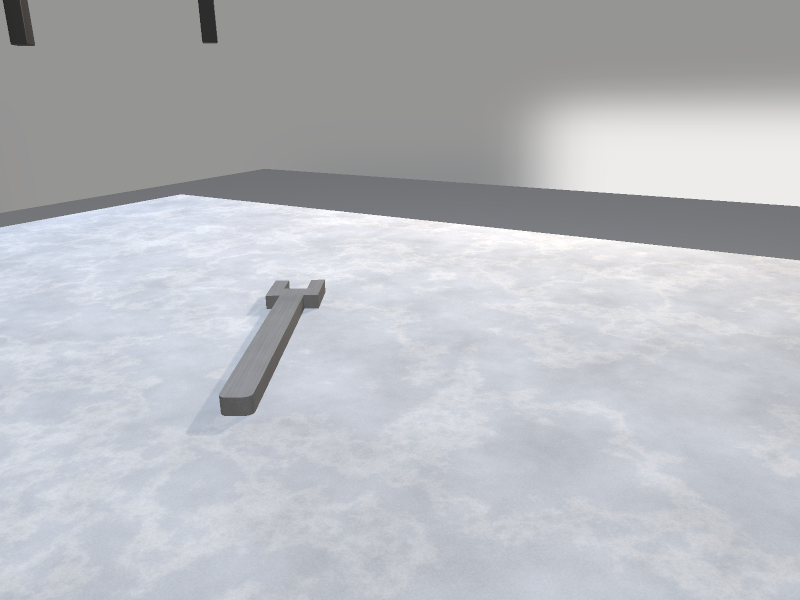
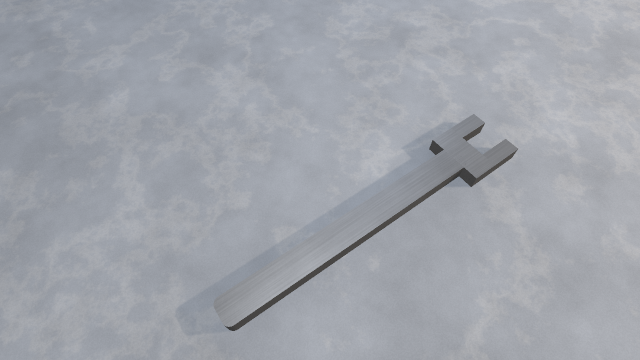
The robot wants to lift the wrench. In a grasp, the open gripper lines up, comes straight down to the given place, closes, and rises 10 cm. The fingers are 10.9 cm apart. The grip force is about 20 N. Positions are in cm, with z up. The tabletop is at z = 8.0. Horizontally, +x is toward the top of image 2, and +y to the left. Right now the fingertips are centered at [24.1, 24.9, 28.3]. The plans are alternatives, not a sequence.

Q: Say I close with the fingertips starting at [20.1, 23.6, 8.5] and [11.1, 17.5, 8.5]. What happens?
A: It's held firmly, and lifts cleanly.

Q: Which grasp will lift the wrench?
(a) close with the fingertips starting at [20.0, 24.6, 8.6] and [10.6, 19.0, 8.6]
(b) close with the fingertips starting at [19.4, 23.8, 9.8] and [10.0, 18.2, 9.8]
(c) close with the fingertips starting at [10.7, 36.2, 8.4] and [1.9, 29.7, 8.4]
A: (a)

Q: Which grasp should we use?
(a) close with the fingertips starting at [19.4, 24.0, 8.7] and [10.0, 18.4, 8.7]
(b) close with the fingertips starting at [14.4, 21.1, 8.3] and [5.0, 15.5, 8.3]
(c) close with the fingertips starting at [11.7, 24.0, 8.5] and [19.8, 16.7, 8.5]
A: (a)

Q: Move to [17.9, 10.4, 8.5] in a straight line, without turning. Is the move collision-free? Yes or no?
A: No

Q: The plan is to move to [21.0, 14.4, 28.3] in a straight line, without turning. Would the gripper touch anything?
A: No

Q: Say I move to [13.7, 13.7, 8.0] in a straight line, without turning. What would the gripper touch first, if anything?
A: The wrench

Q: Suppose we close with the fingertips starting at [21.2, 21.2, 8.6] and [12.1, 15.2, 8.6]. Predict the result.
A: It's held firmly, and lifts cleanly.

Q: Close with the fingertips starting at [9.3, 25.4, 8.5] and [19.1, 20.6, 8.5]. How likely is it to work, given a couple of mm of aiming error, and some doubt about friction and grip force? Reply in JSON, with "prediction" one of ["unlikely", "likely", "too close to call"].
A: {"prediction": "too close to call"}

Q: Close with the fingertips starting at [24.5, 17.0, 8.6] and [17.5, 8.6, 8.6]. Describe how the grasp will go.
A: It swings in the fingers, since they grip too far from its center of mass.

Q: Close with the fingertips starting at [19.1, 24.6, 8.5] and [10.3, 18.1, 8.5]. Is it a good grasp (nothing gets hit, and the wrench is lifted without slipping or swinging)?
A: Yes.
